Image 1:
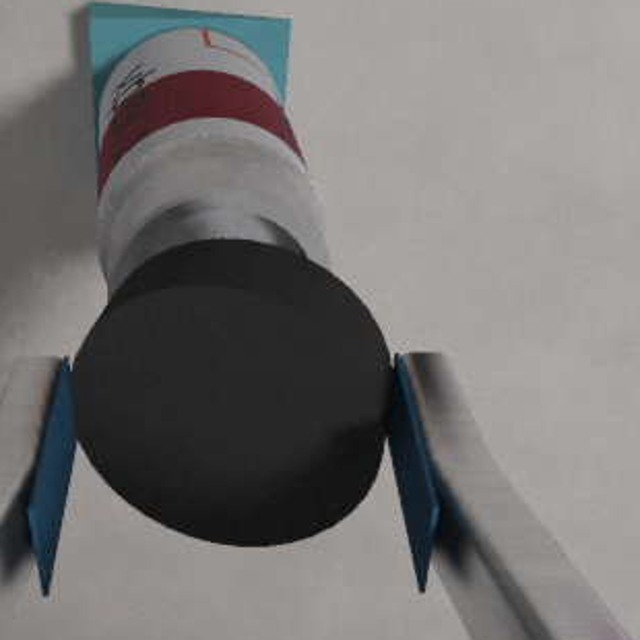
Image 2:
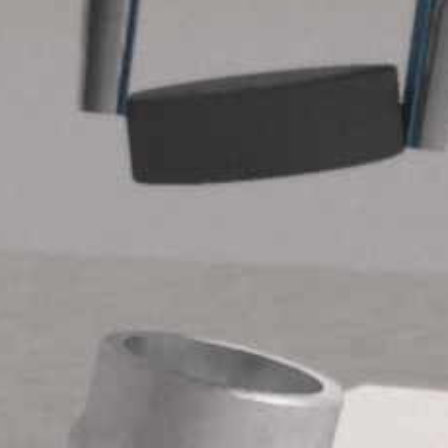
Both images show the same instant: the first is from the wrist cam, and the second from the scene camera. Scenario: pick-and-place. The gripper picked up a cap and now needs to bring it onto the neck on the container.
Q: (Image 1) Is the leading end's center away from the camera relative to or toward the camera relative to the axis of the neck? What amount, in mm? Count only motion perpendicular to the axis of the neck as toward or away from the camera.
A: Toward, 7.9 mm
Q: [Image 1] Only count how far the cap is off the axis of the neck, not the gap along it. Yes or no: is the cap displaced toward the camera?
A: Yes
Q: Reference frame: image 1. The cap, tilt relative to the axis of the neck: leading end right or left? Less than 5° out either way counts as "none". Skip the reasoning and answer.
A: Right
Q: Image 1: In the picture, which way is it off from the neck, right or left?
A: right
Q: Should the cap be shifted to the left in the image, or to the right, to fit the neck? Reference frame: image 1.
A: It should be shifted to the left.
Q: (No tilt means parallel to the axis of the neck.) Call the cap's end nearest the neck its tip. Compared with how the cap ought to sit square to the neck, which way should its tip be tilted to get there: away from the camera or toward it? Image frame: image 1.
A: Toward it
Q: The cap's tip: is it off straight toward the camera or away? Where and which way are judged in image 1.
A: Away, by 5°.
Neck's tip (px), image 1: (221, 294)
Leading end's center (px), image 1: (242, 372)
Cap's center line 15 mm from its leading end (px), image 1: (222, 424)
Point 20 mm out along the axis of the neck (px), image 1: (231, 349)
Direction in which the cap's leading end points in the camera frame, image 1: [0.22, -0.55, 0.80]
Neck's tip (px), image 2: (223, 364)
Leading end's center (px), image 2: (267, 165)
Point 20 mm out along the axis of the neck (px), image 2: (247, 263)
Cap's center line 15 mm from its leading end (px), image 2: (259, 87)
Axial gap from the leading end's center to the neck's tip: 38.2 mm
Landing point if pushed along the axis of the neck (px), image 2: (222, 356)
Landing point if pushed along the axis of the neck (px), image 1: (221, 261)
